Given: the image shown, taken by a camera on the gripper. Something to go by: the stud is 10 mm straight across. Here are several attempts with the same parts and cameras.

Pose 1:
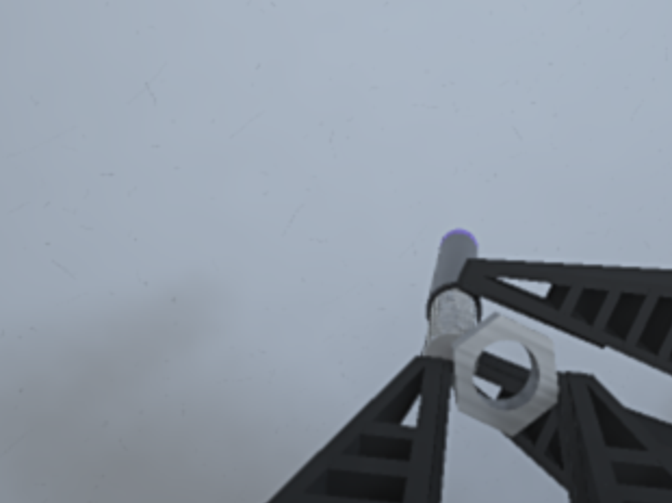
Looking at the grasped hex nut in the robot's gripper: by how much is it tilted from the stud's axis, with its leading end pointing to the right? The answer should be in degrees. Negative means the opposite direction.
-5.1
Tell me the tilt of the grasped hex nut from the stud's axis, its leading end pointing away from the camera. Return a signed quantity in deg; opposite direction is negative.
9.5
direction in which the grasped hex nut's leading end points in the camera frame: [-0.09, 0.18, 0.98]

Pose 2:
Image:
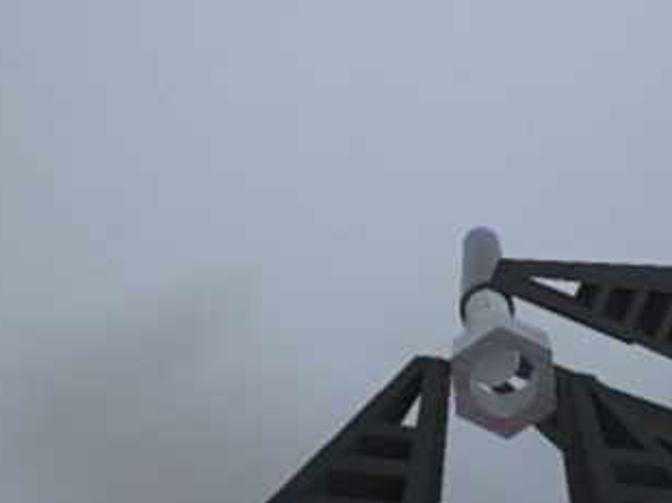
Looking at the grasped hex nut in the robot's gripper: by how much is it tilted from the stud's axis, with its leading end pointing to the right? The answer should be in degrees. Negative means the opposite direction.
0.9
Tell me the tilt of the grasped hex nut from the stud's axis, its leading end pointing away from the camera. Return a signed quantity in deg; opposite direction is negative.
-2.5
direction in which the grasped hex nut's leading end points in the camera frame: [0.01, -0.04, 1.00]
